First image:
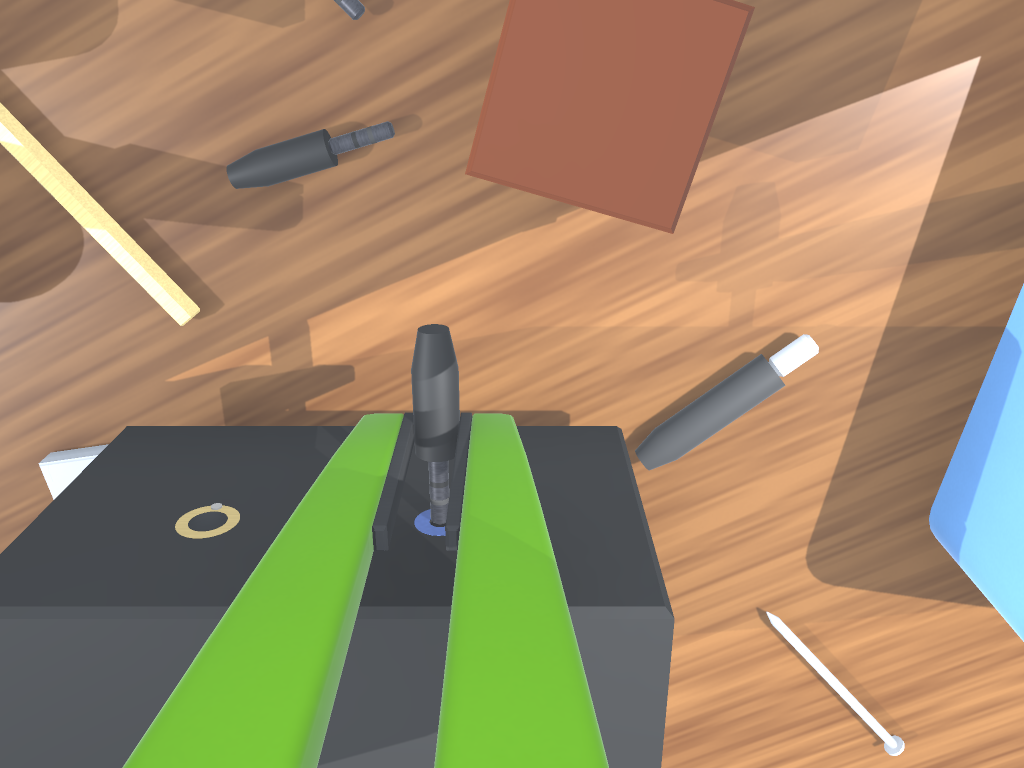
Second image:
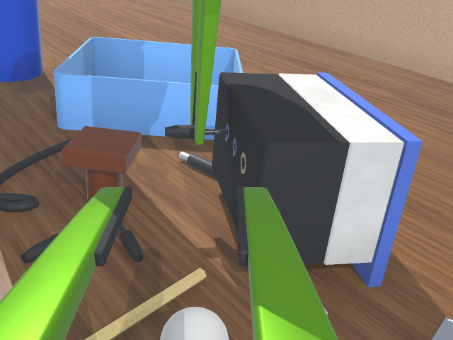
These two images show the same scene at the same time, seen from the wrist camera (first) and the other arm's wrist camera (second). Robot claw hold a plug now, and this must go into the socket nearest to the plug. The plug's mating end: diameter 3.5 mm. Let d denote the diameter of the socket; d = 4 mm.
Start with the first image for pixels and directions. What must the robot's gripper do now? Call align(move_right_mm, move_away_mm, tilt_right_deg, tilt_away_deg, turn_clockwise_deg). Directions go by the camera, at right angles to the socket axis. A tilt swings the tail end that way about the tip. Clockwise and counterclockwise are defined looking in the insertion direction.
align(0.0, 0.0, 0, 0, 0)
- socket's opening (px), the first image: (440, 521)
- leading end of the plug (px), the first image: (440, 520)
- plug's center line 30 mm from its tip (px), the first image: (434, 366)
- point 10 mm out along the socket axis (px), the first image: (438, 472)
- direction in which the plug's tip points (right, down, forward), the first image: [0.00, 0.92, 0.38]
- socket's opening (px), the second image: (227, 132)
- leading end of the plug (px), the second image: (226, 132)
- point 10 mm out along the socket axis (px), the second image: (210, 132)
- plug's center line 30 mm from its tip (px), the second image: (176, 131)
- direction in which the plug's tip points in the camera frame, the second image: [0.98, -0.01, 0.21]
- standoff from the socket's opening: 0 mm
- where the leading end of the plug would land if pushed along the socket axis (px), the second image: (227, 132)
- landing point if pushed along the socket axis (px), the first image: (440, 521)
